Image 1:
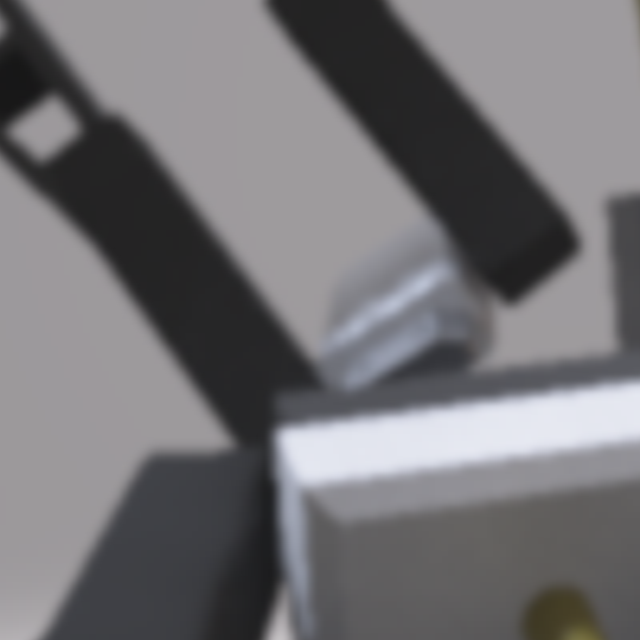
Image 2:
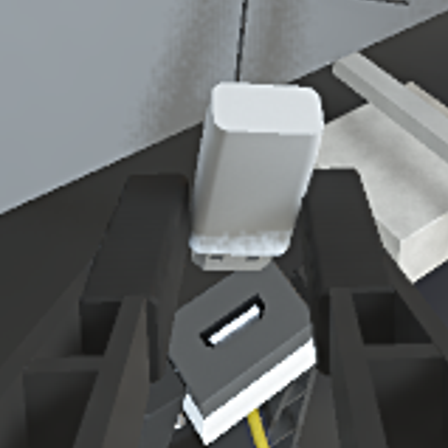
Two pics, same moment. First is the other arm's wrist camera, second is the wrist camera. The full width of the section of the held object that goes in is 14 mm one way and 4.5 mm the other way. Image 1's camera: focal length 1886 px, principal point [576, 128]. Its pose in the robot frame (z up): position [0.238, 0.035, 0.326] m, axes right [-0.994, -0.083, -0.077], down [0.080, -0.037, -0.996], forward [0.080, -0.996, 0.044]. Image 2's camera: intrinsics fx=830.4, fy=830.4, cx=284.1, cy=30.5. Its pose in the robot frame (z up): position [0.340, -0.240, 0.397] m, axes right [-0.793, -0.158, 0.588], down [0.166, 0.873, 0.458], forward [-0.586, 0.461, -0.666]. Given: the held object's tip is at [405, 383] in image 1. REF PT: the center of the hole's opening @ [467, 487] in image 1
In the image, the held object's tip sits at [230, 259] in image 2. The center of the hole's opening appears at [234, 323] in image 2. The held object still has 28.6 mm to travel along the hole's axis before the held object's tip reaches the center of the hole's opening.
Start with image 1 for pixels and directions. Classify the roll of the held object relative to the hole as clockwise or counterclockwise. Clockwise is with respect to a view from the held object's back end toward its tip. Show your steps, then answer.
Across its tip, its midline runs from [341, 425] to [469, 341]
Matched to the hole, that would run from [328, 387] to [482, 379]
So it's rolled about 32° clockwise
Final answer: clockwise
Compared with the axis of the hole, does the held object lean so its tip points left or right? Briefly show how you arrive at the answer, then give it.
Tip at [405, 383]
30 mm back along its center line: [410, 297]
If it were straight, that would be at [345, 296]
The difference has a component of 64.0 px right
At about 9.3 px/mm, that's 64.0 / 9.3 = 6.9 mm
Its back end leans asin(6.9 / 30) = 13° that way, so its tip points left
Final answer: left
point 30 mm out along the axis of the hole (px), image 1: [387, 370]
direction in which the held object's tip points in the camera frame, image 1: [0.07, 0.17, -0.98]
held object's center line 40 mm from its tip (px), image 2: [267, 111]
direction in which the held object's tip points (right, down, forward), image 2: [-0.18, 0.72, 0.67]
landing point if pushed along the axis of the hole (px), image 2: [237, 315]
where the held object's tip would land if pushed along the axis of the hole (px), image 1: [483, 497]
